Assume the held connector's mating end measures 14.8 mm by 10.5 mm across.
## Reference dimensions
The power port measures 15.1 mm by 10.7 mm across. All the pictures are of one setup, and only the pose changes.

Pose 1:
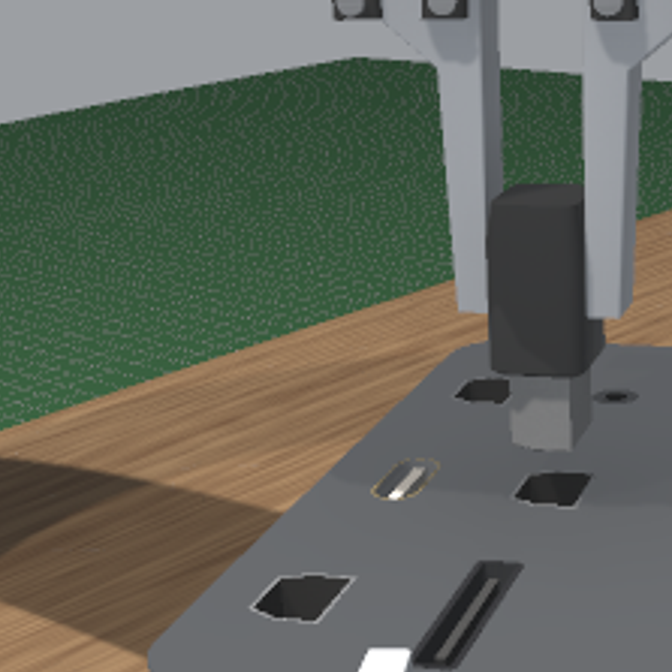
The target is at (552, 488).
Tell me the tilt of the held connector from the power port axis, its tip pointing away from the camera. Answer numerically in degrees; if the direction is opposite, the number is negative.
0.0
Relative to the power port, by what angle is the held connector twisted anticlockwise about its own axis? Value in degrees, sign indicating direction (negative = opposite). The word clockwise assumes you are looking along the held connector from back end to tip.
0.0
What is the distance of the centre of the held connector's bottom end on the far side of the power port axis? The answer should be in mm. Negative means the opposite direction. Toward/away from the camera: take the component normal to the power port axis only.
0.0
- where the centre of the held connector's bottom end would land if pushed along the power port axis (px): (552, 488)
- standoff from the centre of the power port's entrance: 9.3 mm

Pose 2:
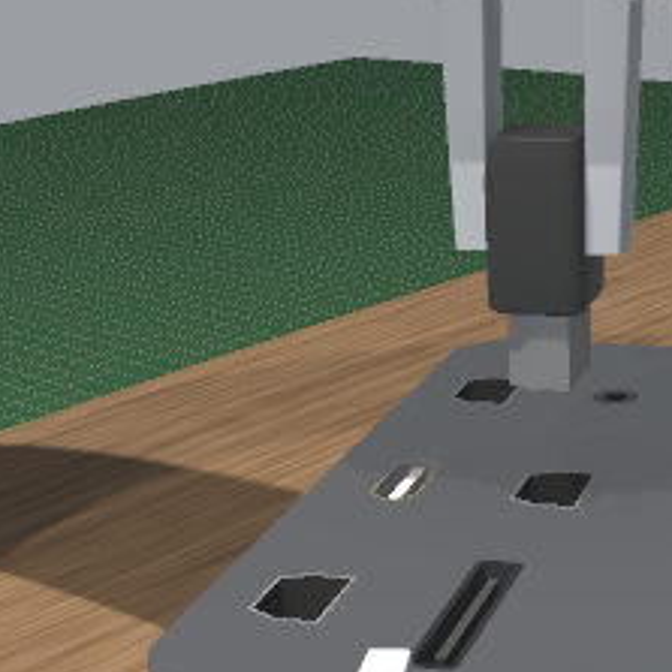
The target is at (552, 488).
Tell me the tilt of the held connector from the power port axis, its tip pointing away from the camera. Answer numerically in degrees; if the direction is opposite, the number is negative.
0.0
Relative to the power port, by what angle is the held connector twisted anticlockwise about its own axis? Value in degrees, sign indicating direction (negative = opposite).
0.0
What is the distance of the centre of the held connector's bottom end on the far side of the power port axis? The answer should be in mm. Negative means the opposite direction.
0.0
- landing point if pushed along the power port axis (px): (553, 488)
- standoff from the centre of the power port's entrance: 19.4 mm

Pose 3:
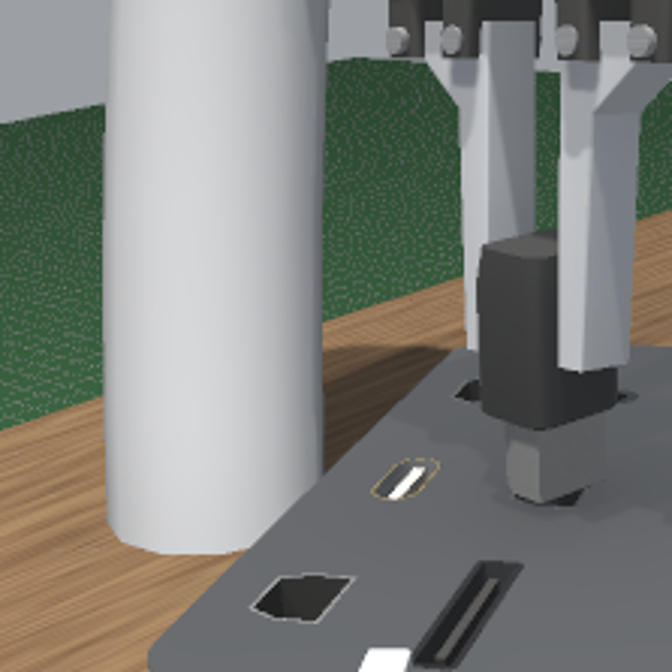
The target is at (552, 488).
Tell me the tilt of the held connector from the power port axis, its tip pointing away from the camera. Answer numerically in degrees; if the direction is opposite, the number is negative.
0.0
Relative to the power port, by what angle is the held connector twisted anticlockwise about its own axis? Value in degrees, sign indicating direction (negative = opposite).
-32.9
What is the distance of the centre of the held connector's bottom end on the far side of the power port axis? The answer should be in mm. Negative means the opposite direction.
-4.6
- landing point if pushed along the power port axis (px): (552, 498)
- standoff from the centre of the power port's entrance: 2.4 mm

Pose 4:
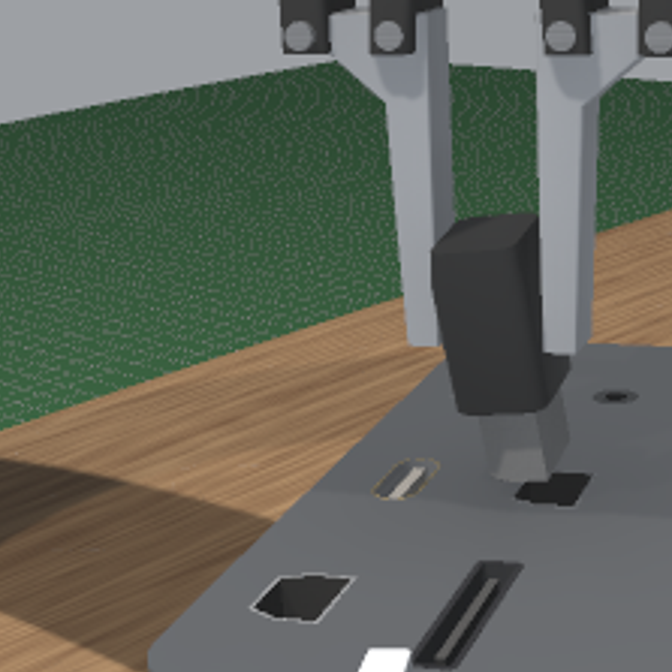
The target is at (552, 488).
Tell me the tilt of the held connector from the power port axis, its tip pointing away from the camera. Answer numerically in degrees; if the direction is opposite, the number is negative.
+5.1
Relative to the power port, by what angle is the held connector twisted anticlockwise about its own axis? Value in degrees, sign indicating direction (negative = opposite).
-1.2
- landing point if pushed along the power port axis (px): (530, 488)
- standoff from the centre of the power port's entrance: 4.8 mm

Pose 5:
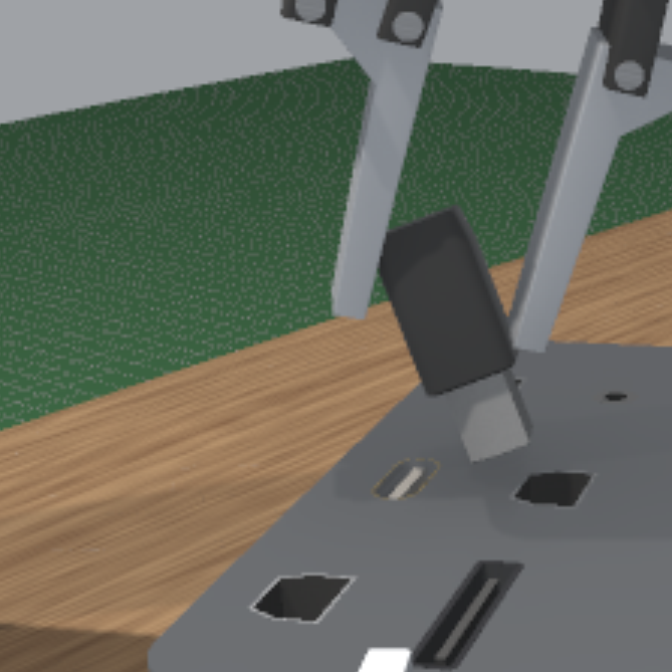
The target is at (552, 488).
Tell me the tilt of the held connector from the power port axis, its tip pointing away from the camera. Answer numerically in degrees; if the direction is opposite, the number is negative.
-9.3
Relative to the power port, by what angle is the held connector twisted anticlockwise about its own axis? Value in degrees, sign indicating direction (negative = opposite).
+14.5
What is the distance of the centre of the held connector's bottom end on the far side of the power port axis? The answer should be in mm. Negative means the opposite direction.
+5.1
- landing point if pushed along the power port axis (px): (504, 479)
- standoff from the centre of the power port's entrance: 5.9 mm

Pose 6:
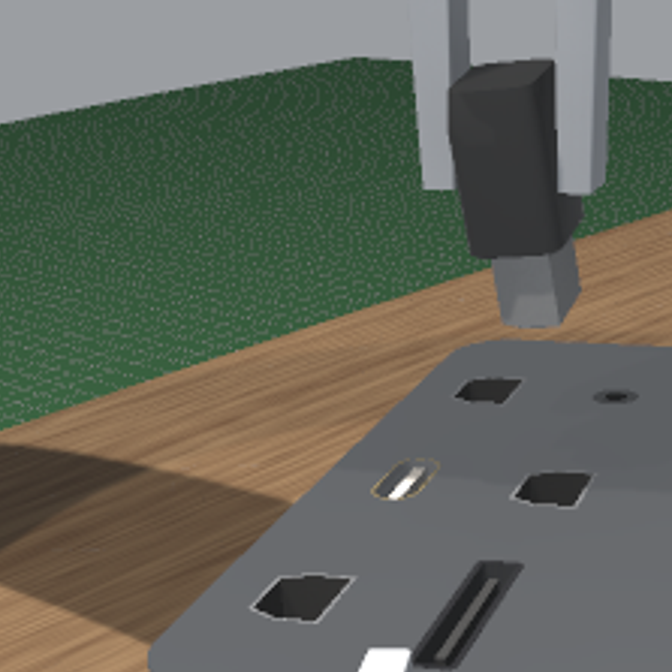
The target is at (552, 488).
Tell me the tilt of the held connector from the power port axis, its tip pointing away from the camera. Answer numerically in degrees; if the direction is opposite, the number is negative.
+6.1
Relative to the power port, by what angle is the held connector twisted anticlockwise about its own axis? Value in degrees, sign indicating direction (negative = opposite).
-0.7
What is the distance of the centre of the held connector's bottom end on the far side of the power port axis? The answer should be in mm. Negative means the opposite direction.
+6.5
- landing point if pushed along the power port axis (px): (546, 474)
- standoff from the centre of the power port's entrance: 28.9 mm

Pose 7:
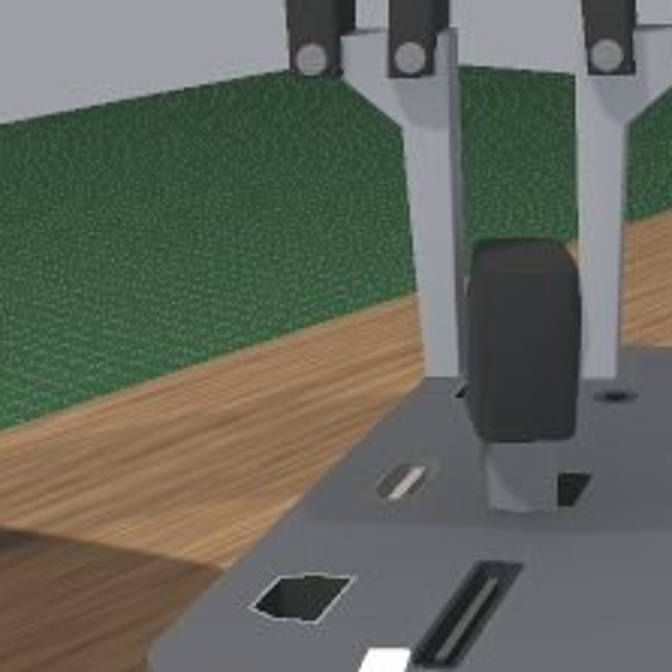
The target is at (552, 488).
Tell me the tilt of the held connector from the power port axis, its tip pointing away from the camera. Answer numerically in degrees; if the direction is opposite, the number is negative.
+5.0
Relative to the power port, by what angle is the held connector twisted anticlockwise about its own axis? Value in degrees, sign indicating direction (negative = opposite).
+24.7
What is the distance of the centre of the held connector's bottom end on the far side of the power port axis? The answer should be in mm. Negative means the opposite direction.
-7.2
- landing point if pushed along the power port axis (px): (517, 505)
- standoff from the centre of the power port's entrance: 2.3 mm

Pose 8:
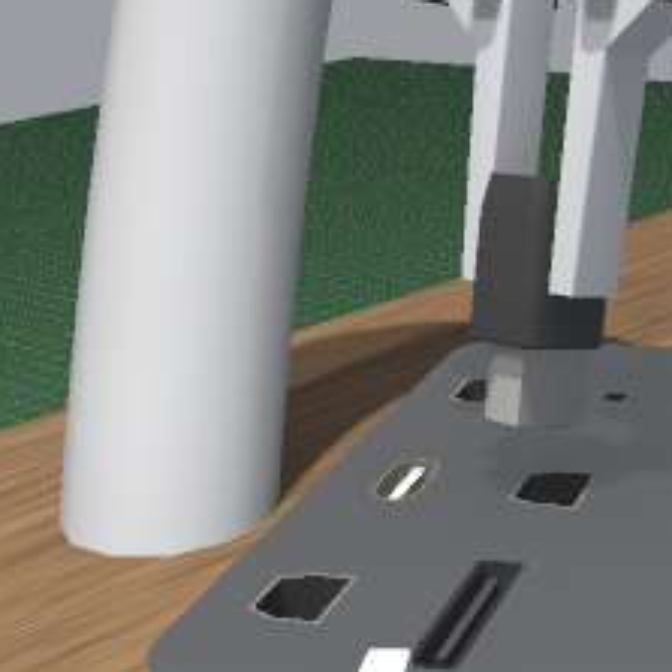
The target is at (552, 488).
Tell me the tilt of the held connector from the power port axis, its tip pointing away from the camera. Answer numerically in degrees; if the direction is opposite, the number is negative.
-10.9
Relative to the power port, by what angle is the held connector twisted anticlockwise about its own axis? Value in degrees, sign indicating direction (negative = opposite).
-32.0
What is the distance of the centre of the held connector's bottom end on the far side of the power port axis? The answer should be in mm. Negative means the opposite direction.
+2.7
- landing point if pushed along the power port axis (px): (530, 483)
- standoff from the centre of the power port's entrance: 11.0 mm
